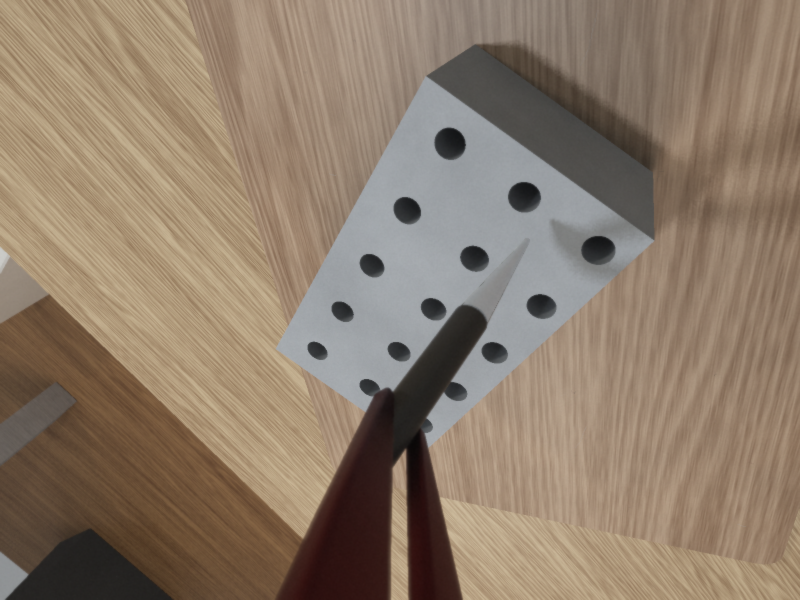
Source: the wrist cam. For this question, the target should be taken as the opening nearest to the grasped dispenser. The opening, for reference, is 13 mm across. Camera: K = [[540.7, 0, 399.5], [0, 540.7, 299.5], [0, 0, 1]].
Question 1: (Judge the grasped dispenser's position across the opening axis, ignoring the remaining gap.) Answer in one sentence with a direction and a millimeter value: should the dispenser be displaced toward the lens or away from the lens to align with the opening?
It should be displaced 6.5 mm toward the lens.

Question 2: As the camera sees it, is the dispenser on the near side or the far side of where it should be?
the far side

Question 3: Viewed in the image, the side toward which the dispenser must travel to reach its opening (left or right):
Left

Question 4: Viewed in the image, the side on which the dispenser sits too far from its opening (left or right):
Right

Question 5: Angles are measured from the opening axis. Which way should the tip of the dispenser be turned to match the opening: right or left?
Left

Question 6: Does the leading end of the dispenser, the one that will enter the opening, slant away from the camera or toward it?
toward

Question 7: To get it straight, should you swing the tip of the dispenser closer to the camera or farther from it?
farther
